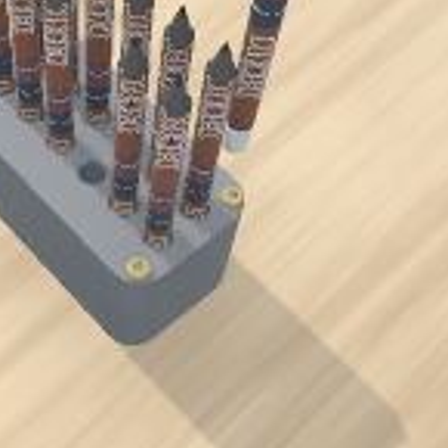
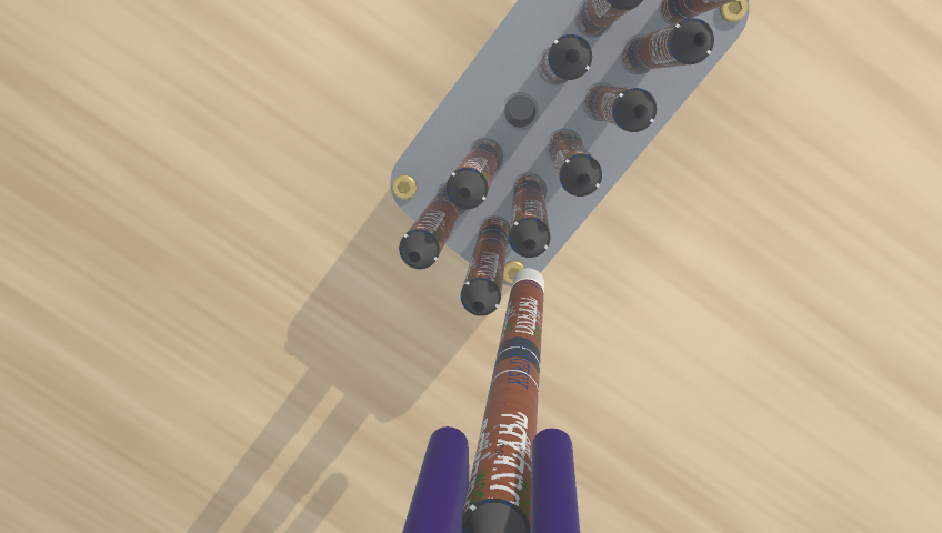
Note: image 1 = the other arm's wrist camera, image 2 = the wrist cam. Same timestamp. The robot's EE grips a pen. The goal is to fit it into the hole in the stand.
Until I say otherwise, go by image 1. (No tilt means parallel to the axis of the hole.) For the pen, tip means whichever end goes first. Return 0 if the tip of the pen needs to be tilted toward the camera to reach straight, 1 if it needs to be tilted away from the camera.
0

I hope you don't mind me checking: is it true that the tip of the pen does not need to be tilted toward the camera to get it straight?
No

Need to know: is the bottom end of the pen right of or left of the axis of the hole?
right

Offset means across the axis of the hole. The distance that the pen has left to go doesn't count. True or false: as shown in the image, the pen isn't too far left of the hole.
True

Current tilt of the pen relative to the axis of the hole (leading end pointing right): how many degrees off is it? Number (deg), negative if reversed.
0

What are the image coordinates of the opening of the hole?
(91, 171)

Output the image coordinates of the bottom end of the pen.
(234, 144)

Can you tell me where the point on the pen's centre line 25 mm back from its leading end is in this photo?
(248, 86)

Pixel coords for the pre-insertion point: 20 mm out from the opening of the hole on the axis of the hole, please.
(92, 130)

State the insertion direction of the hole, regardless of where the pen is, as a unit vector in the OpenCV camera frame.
[0.02, 0.48, 0.88]

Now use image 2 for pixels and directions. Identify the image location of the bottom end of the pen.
(528, 282)

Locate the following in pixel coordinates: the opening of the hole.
(520, 111)

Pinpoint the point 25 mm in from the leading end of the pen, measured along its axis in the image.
(524, 314)

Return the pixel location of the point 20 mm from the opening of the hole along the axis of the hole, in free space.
(519, 114)

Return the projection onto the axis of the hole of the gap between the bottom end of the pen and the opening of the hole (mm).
20.6 mm

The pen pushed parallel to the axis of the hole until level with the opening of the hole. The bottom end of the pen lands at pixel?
(528, 261)

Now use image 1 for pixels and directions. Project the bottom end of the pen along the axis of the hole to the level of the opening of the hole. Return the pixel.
(223, 186)
